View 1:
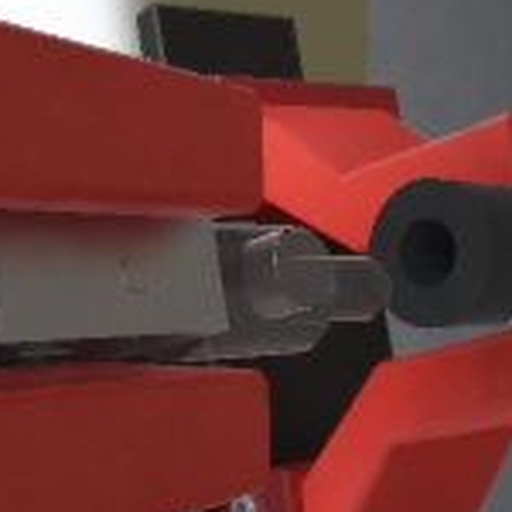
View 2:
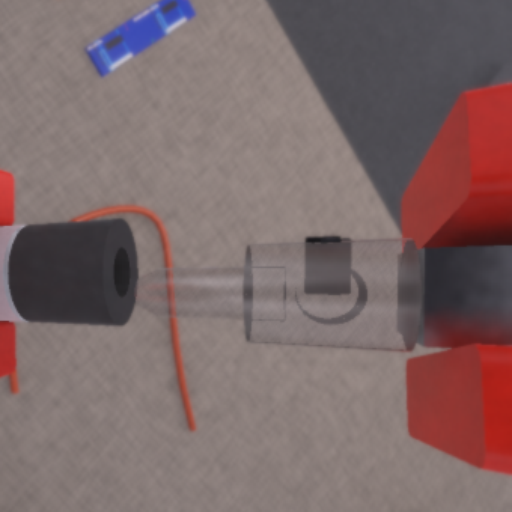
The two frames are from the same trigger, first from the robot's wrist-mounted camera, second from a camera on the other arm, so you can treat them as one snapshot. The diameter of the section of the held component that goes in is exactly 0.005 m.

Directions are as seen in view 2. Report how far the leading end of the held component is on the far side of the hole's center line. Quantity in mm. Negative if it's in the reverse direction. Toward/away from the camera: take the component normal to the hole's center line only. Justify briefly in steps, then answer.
View 2: tip at (139, 292), hole at (122, 272)
View 1: tip at (378, 287), hole at (426, 253)
Let g be the gap along the axis, d the offset away from view 2's camera, and s the offset downward in view 2
s ≈ 2.2 mm
In view 2 it looks 1.7 mm out along the axis: 0.95 g + 0.32 d - 0.01 s = 1.7
In view 1 it looks 3.7 mm out along the axis: 0.59 g - 0.79 d - 0.19 s = 3.7
Solving: g = 2.9 mm, d = -3.1 mm
Answer: -3.1

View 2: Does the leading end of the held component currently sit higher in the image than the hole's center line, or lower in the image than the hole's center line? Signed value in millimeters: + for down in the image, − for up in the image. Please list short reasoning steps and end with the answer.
Tip at (139, 292), hole at (122, 272)
Gap along the axis ≈ 2.9 mm
Pushed straight in, it lands at (112, 292)
Its miss has a component of 19.7 px down in the image
Scale that way ≈ 9.11 px/mm
Offset = 19.7 / 9.11 = 2.2 mm
Answer: 2.2

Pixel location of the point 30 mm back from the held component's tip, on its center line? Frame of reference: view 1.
(63, 293)

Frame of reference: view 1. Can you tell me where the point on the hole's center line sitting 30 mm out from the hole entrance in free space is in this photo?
(128, 247)

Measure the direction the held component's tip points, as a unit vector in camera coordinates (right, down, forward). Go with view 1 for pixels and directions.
[0.67, -0.03, 0.74]

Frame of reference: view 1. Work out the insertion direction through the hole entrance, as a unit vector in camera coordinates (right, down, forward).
[0.67, -0.03, 0.74]

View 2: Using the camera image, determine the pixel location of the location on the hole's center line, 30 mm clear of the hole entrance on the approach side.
(477, 268)

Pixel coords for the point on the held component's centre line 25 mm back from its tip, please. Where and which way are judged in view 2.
(453, 295)

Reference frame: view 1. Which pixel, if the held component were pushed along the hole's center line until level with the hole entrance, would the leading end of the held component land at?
(400, 287)
